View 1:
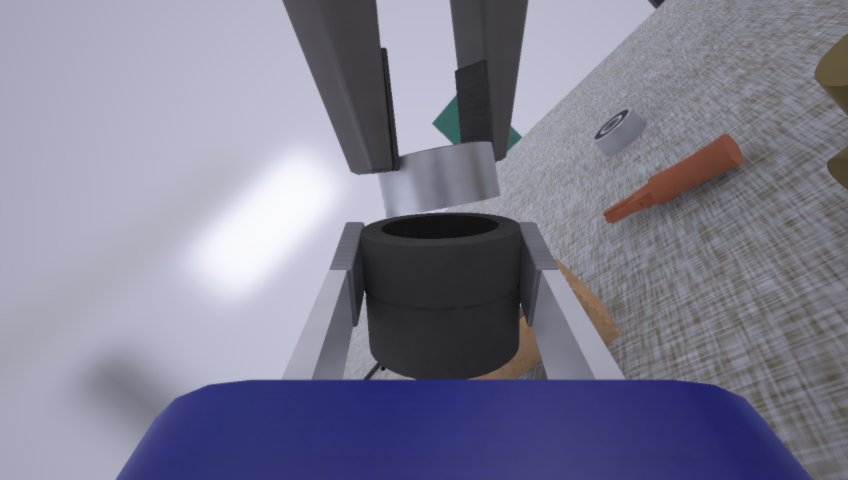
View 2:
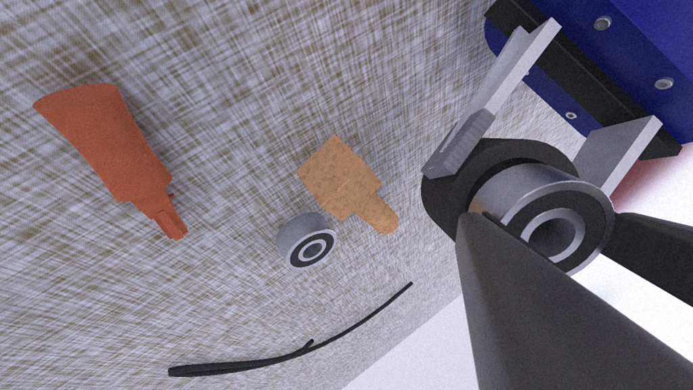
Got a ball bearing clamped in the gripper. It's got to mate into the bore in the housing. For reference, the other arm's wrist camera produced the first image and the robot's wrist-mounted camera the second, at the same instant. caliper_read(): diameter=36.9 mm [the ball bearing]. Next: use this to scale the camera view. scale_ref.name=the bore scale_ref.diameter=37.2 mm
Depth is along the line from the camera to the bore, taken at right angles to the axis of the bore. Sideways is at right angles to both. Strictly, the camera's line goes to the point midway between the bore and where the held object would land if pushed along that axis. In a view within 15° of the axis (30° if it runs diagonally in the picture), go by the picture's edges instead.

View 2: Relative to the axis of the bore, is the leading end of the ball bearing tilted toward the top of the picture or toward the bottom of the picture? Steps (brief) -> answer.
Leading end at (518, 213)
10 mm back along its center line: (537, 227)
If it were straight, that would be at (537, 221)
The difference has a component of 5.2 px toward the bottom of the picture
At about 3.2 px/mm, that's 5.2 / 3.2 = 1.6 mm
Its back end leans asin(1.6 / 10) = 9° that way, so its leading end points toward the top of the picture
Answer: up
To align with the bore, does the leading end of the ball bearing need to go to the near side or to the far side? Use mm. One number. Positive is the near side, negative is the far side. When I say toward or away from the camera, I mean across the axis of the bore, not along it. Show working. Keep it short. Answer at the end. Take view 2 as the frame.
View 2: leading end at (518, 213), bore at (515, 207)
View 1: leading end at (443, 206), bore at (439, 225)
Let g be the gap along the axis, d the offset away from view 2's camera, and s the offset downward in view 2
s ≈ 1.4 mm
In view 2 it looks 1.8 mm out along the axis: 0.56 g + 0.83 d - 0.01 s = 1.8
In view 1 it looks 6.0 mm out along the axis: 0.98 g - 0.06 d + 0.19 s = 6.0
Solving: g = 5.7 mm, d = -1.7 mm
Answer: -1.7
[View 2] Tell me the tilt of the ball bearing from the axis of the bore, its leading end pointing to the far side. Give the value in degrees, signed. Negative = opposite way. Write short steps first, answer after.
If it were straight, the ball bearing would be seen about 35° from end-on
It's seen about 42° from end-on
Its back end leans 42 - 35 = 7° to the far side, so its leading end points to the near side
Answer: -7
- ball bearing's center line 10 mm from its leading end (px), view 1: (437, 175)
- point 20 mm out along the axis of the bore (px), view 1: (437, 161)
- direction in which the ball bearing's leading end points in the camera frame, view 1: [0.19, 0.98, 0.10]
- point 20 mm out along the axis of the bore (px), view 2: (554, 224)
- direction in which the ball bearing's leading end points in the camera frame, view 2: [-0.04, -0.40, 0.92]
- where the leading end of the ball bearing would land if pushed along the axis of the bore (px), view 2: (509, 208)
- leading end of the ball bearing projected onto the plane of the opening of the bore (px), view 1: (443, 224)
